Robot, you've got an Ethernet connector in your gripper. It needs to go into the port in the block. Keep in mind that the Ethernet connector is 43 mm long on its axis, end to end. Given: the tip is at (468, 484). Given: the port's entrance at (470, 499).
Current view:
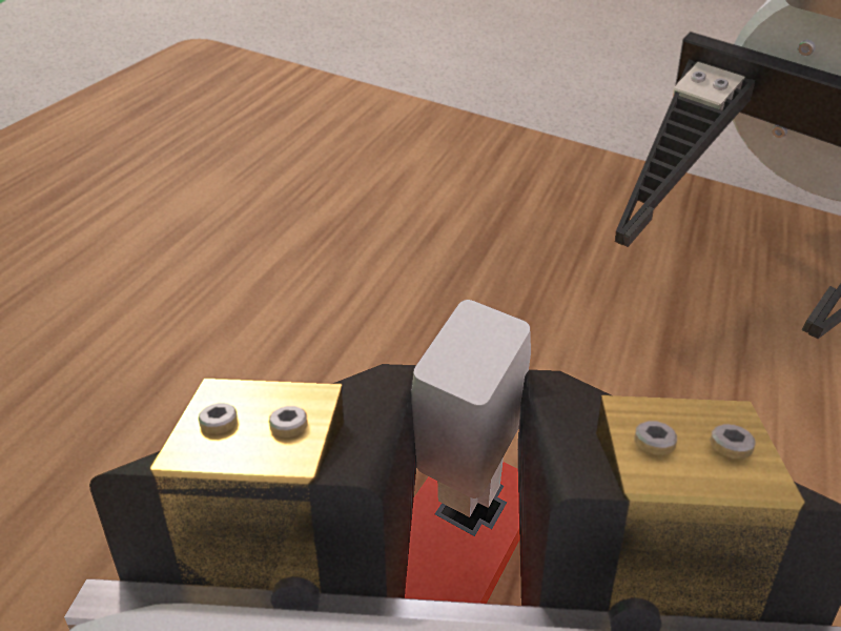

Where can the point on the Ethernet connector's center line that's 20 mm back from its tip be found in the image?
(470, 430)

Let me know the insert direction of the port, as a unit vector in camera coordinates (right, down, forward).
[-0.10, 0.74, 0.66]

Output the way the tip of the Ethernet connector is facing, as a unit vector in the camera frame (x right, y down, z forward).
[0.04, 0.64, 0.77]

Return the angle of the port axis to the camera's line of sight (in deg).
35

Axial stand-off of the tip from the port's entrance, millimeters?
11.0 mm

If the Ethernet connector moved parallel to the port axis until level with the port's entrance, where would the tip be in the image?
(460, 516)

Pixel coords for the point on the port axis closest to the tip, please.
(478, 467)

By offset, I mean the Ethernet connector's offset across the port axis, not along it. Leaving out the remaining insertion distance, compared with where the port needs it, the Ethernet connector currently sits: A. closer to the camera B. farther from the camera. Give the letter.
A

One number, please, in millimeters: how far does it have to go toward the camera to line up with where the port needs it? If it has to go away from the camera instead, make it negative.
-4.4 mm

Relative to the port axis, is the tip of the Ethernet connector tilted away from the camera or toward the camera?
Away

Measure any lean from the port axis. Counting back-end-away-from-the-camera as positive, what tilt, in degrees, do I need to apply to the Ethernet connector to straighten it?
10 degrees

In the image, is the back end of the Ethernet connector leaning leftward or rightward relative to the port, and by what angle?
Leftward, 5°
